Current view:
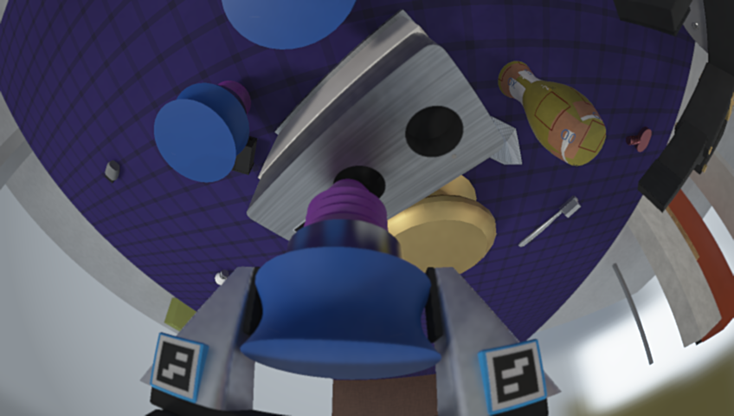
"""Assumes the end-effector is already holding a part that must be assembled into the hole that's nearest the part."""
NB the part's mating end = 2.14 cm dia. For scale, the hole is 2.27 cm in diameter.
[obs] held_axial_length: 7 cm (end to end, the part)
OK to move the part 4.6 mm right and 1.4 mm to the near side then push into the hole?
Yes. It's already straight, so go ahead.
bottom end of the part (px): (348, 193)
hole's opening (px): (359, 186)
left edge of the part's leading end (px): (330, 192)
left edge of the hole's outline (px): (333, 185)
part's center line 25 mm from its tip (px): (345, 239)
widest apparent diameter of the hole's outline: 53 px
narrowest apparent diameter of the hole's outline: 39 px
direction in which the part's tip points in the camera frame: [-0.01, -0.71, 0.70]
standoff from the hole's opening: 2.8 mm
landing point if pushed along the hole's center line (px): (348, 188)
